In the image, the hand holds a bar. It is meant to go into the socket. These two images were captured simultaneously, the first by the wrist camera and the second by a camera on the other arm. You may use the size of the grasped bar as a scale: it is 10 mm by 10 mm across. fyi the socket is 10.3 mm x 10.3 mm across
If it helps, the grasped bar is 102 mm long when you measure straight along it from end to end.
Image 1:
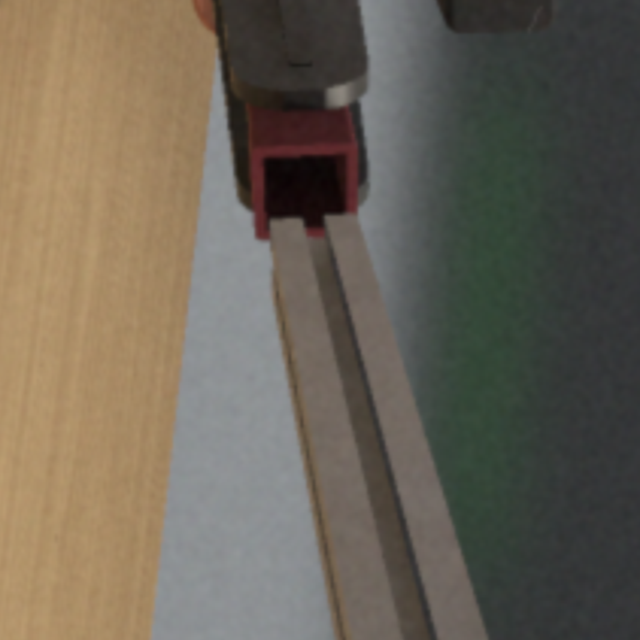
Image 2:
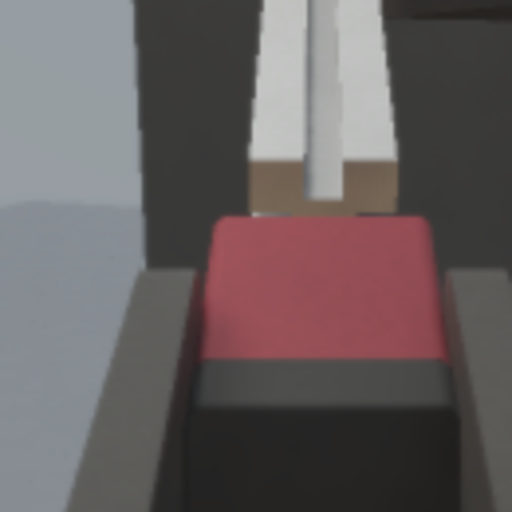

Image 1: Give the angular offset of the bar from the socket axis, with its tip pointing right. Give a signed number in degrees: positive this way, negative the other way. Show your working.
Tip at [314, 255]
50 mm back along its center line: [381, 531]
If it were straight, that would be at [351, 533]
The difference has a component of 30.0 px right
At about 11.57 px/mm, that's 30.0 / 11.57 = 2.6 mm
Its tail end leans asin(2.6 / 50) = 3° that way, so its tip points left
Final answer: -3
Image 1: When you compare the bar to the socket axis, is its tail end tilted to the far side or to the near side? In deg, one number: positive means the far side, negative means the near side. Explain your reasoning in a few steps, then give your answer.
If it were straight, the bar would be seen about 29° from end-on
It's seen about 30° from end-on
Its tail end leans 30 - 29 = 1° to the far side, so its tip points to the near side
Final answer: +1
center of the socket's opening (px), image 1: [305, 192]
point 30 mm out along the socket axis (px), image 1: [322, 316]
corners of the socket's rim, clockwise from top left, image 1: [262, 157], [346, 153], [347, 227], [265, 231]
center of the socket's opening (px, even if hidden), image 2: [322, 325]
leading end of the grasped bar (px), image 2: [323, 231]
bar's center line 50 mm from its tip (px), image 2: [321, 17]
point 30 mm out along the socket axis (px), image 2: [322, 168]
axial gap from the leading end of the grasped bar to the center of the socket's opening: 16.3 mm
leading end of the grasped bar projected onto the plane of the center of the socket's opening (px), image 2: [323, 325]
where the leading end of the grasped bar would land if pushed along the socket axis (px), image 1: [305, 192]
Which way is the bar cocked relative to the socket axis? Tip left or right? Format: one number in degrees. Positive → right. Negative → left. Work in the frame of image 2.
0
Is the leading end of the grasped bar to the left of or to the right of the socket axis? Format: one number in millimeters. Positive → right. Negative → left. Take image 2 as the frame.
0.0
